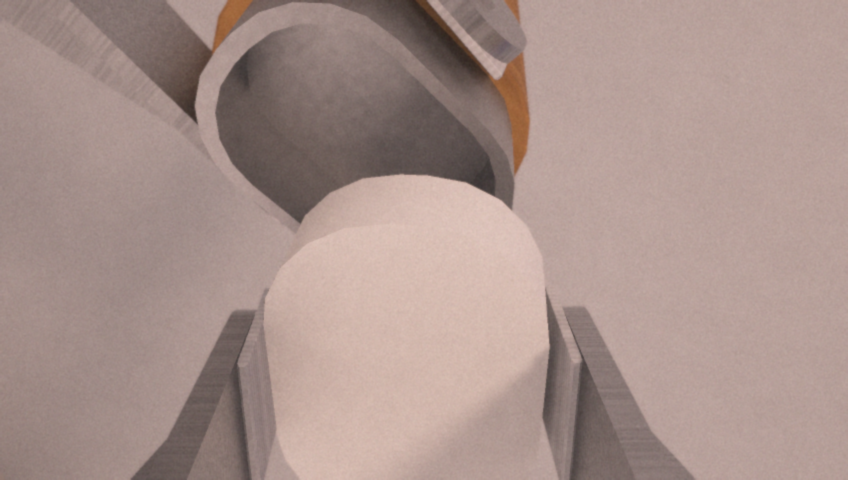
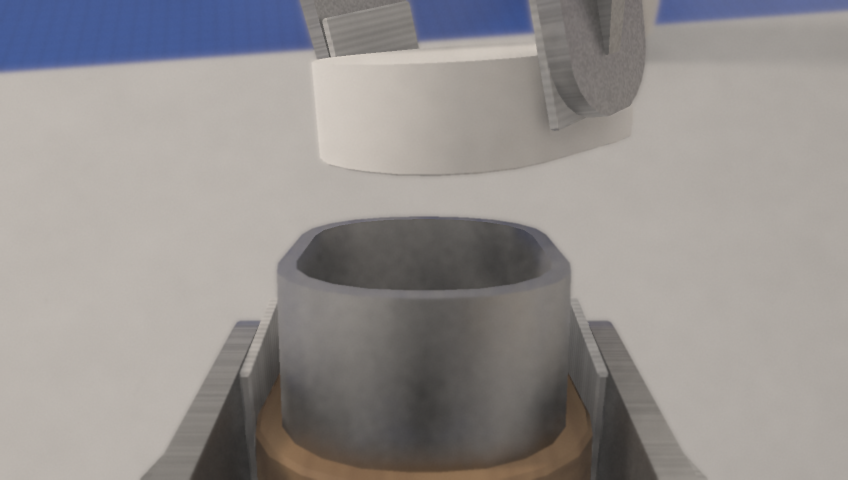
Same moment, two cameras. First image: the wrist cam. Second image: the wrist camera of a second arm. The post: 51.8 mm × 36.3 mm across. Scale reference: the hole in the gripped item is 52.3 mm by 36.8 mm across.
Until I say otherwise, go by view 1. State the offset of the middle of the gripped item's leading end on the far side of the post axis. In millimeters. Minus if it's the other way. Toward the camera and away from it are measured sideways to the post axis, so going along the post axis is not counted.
21.3
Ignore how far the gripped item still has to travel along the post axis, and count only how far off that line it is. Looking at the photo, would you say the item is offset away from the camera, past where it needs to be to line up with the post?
Yes
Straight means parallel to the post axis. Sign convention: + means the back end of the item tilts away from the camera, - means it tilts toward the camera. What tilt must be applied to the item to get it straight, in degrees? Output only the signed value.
+5
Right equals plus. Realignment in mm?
-13.4 mm
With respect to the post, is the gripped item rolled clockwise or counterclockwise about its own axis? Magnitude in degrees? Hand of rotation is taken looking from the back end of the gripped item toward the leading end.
clockwise, 44°
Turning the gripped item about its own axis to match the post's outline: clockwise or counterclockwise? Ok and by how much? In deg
counterclockwise, 44°
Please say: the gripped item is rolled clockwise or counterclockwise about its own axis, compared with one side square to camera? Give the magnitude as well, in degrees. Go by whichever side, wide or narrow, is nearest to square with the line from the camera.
counterclockwise, 8°
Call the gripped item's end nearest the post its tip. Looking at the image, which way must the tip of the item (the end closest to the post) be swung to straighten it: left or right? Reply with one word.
left
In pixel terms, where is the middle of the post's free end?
(358, 160)
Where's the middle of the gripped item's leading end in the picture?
(415, 330)
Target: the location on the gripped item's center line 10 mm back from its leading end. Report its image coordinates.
(408, 372)
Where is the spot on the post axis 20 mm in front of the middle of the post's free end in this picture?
(338, 235)
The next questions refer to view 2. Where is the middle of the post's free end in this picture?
(424, 247)
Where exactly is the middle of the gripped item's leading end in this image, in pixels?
(481, 142)
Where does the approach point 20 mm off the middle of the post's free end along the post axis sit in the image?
(424, 97)
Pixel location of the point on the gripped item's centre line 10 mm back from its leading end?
(479, 80)
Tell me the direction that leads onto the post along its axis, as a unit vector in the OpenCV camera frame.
[0.00, 0.98, 0.19]
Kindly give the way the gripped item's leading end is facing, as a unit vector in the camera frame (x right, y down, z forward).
[0.05, 0.96, 0.28]
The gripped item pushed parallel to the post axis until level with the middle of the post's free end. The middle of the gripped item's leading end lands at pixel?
(480, 218)
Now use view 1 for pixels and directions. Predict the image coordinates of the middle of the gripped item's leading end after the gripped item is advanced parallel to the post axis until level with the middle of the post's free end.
(421, 280)
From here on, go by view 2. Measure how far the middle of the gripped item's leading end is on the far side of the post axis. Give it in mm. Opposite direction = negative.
23.7
